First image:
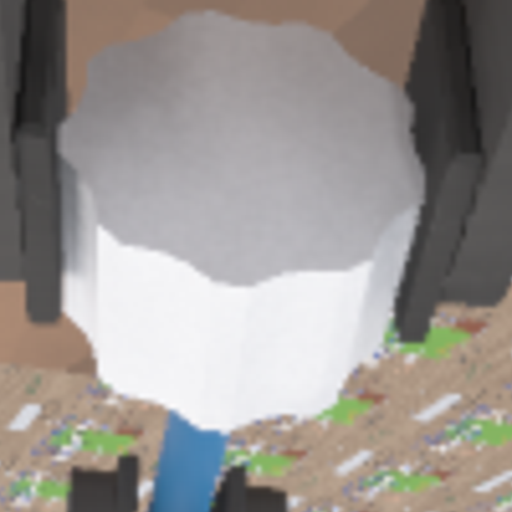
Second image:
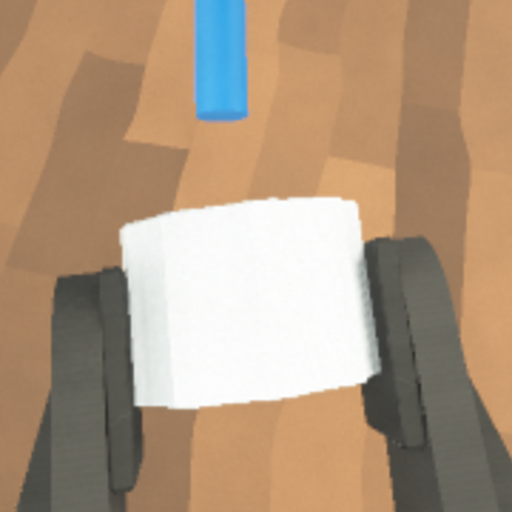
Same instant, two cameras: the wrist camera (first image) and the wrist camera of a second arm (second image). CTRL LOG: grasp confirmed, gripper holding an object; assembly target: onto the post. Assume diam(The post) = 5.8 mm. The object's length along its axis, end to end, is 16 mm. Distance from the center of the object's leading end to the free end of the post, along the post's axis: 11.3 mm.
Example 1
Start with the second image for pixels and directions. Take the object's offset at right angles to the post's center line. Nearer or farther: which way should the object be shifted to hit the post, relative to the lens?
Farther
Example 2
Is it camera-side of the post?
Yes.
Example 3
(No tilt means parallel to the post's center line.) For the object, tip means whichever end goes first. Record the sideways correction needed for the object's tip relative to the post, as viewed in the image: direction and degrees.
Right, 5°
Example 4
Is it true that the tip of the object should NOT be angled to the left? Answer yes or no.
yes
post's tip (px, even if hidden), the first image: x=220, y=340
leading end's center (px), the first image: x=227, y=299
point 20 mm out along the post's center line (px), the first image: x=264, y=166
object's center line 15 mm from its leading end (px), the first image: x=245, y=150
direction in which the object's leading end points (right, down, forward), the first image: [-0.12, 0.47, 0.87]
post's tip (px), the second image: x=222, y=116
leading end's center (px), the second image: x=239, y=216
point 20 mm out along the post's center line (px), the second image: x=225, y=307
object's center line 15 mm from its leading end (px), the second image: x=255, y=376
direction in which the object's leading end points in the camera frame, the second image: [-0.11, -0.95, 0.29]
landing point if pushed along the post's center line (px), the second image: x=236, y=105
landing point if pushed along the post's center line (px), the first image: x=205, y=388
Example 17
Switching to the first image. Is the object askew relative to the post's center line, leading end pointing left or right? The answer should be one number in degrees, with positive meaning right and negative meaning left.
5
